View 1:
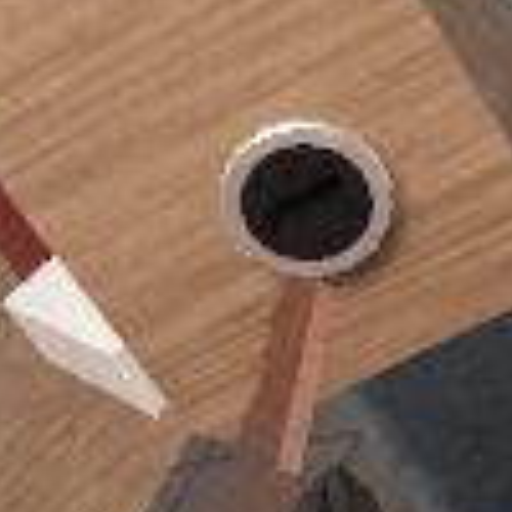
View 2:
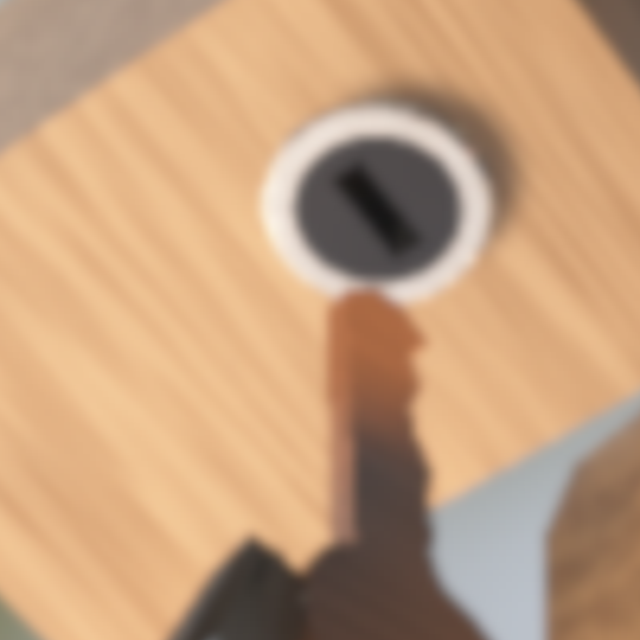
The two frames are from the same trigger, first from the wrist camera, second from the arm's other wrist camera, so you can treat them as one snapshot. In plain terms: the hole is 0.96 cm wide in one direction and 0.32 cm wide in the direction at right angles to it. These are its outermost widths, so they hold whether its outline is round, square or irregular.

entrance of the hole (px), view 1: [306, 203]
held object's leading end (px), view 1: [303, 291]
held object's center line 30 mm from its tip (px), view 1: [258, 480]
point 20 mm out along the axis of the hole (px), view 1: [294, 296]
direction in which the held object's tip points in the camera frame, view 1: [0.04, -0.66, 0.75]
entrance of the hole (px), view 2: [377, 210]
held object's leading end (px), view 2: [379, 305]
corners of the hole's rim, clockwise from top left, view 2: [329, 179], [360, 160], [425, 241], [395, 259]
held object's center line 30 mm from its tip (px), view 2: [391, 552]
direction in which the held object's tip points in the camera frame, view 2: [-0.15, -0.66, 0.73]
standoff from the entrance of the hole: 17.2 mm
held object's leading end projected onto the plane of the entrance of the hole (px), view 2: [390, 202]
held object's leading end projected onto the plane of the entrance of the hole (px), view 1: [312, 212]
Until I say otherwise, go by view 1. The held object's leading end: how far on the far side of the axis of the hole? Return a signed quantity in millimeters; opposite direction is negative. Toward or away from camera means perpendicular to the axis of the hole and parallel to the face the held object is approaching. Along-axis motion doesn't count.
1.1
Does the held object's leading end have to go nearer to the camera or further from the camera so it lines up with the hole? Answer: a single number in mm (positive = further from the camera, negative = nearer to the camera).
-1.1
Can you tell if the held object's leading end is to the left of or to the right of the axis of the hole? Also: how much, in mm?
right, 0.8 mm
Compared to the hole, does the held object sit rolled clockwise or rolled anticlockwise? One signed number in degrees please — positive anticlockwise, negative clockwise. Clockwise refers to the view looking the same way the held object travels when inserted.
14
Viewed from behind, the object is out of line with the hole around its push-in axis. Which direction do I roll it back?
Clockwise
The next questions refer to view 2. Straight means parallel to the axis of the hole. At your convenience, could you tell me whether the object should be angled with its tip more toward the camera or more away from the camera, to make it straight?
Away
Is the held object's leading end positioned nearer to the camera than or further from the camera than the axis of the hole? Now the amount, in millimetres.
nearer, 0.9 mm
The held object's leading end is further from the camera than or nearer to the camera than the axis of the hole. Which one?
nearer
